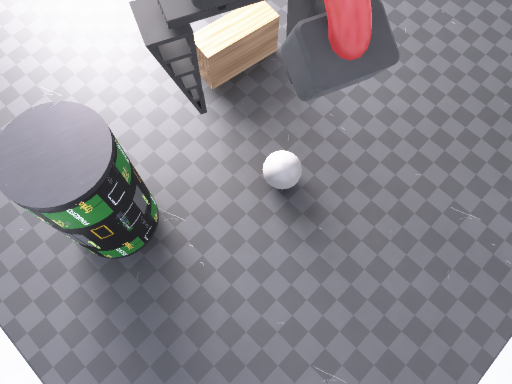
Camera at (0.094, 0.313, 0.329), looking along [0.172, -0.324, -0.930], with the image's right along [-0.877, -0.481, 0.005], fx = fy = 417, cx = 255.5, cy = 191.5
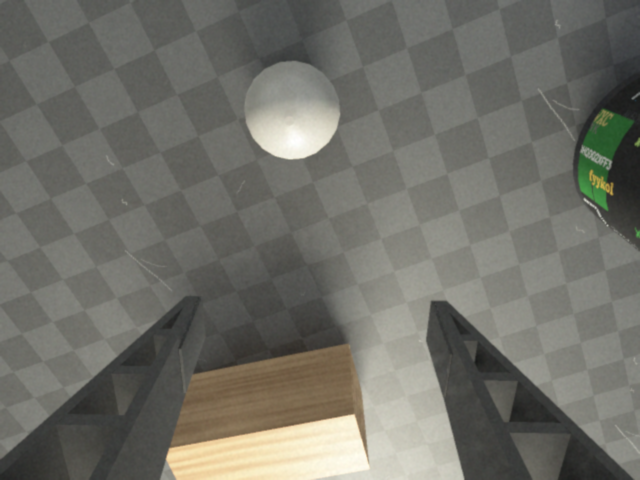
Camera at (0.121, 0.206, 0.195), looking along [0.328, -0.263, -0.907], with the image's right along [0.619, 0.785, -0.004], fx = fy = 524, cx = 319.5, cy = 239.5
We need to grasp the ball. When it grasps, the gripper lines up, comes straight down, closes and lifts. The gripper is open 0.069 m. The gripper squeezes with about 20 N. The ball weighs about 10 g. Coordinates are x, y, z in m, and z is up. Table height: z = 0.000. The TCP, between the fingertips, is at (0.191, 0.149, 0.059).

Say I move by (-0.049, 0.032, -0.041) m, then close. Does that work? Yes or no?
Yes

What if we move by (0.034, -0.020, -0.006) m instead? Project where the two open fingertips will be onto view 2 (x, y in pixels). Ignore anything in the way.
(231, 400) and (428, 403)

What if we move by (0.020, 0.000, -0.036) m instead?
(259, 298) and (439, 301)

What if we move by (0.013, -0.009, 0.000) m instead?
(212, 357) and (427, 361)

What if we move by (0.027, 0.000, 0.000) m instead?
(262, 372) and (474, 376)
